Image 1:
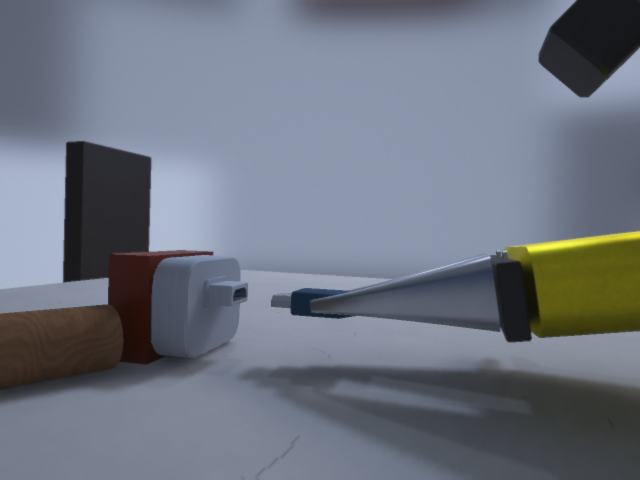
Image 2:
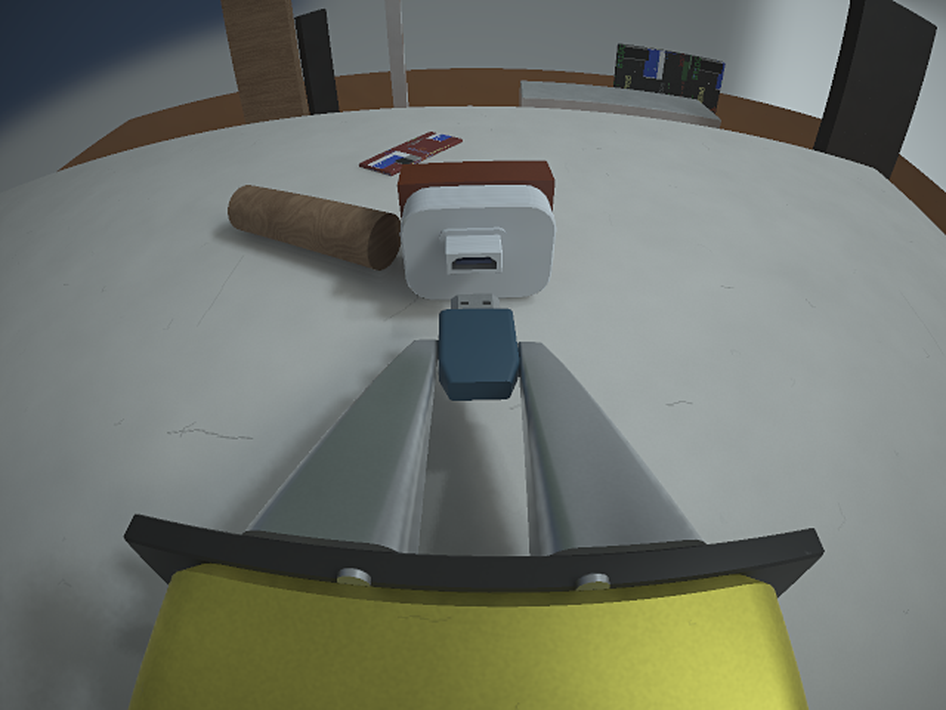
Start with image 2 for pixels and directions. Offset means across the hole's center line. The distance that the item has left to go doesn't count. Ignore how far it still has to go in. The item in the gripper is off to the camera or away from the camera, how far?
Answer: Away from the camera, 1.2 mm.

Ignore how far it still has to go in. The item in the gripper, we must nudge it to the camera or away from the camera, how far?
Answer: To the camera, 1.2 mm.
